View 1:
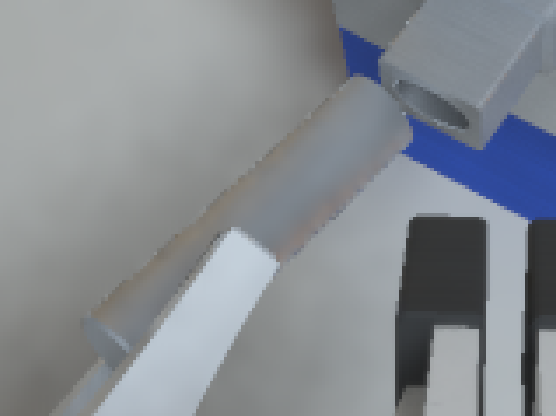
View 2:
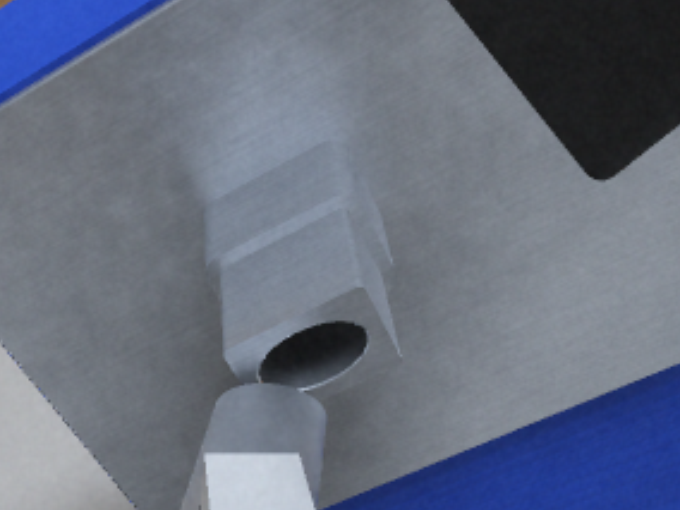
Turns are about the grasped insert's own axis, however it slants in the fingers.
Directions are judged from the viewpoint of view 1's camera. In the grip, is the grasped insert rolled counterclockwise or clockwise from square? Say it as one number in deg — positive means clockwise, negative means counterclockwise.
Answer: -1

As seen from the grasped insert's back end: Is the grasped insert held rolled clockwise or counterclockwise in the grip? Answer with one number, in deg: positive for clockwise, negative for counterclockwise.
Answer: -1
